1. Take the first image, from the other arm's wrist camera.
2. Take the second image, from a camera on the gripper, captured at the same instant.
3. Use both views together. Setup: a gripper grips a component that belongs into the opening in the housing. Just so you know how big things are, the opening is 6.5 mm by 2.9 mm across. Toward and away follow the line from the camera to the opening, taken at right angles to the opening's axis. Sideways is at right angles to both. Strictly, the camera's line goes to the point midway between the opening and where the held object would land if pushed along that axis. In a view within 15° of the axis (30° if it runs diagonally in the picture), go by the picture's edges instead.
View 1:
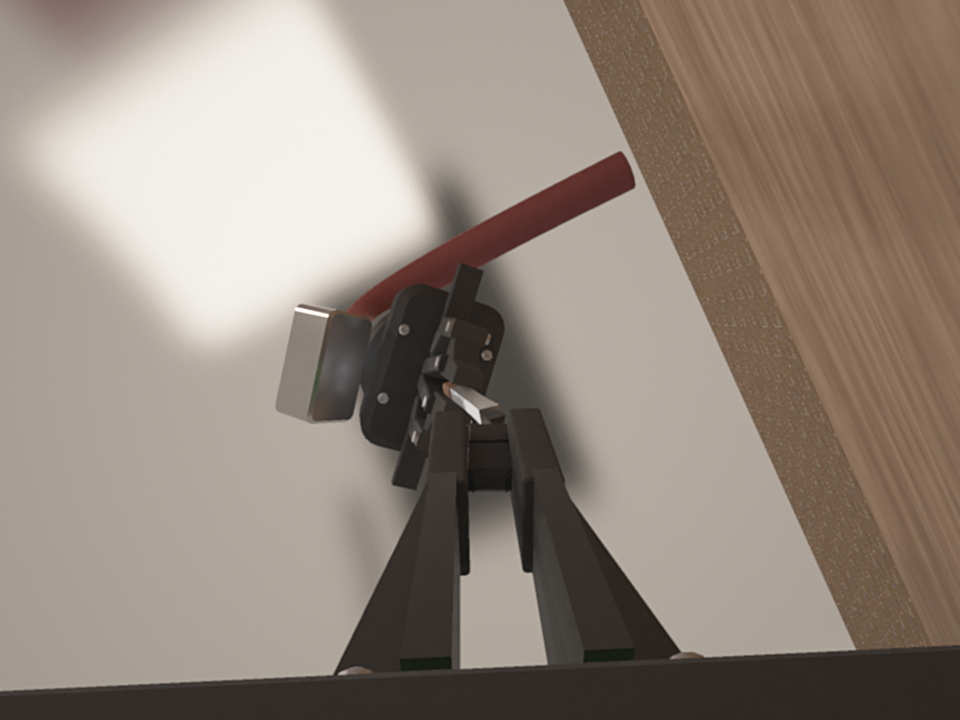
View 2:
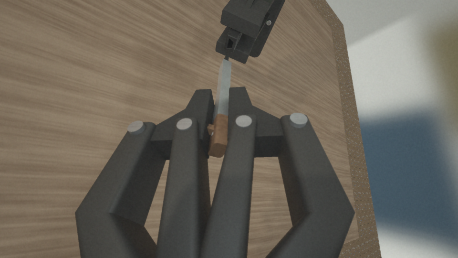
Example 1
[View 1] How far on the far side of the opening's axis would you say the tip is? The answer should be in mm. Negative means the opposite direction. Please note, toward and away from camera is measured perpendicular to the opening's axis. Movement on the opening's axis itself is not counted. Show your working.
View 1: tip at [498, 420], opening at [488, 433]
View 2: tip at [225, 59], opening at [230, 44]
Let g be the gap along the axis, d the offset away from view 1's camera, and s the offset to the right in view 1
s ≈ 2.8 mm
In view 1 it looks 3.7 mm out along the axis: 0.47 g - 0.88 d + 0.02 s = 3.7
In view 2 it looks 1.9 mm across the axis (right is positive): 0.98 d + 0.19 s = 1.9
Solving: g = 10.4 mm, d = 1.4 mm
So: 1.4
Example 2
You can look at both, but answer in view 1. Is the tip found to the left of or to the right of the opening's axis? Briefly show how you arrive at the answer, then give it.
Tip at [498, 420], opening at [488, 433]
Gap along the axis ≈ 10.4 mm
Pushed straight in, it lands at [499, 437]
Its miss has a component of 10.4 px right
Scale that way ≈ 3.66 px/mm
Offset = 10.4 / 3.66 = 2.8 mm
So: right
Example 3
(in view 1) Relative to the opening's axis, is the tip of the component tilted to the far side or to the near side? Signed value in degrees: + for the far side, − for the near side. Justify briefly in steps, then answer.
Tip at [498, 420]
50 mm back along its center line: [460, 393]
If it were straight, that would be at [494, 363]
The difference has a component of 25.6 px to the far side
At about 2.39 px/mm, that's 25.6 / 2.39 = 10.7 mm
Its tail end leans asin(10.7 / 50) = 12° that way, so its tip points to the near side
So: -12
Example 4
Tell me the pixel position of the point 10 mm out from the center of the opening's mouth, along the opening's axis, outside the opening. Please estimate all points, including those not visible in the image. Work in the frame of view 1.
[488, 417]
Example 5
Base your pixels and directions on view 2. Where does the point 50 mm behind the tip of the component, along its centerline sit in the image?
[221, 116]
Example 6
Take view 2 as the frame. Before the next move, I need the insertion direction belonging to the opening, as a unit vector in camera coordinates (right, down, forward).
[0.30, -0.82, 0.48]
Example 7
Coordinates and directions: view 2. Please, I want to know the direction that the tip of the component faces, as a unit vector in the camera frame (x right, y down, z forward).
[0.02, -0.74, 0.67]
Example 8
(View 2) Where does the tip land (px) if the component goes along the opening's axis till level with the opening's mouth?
[230, 49]
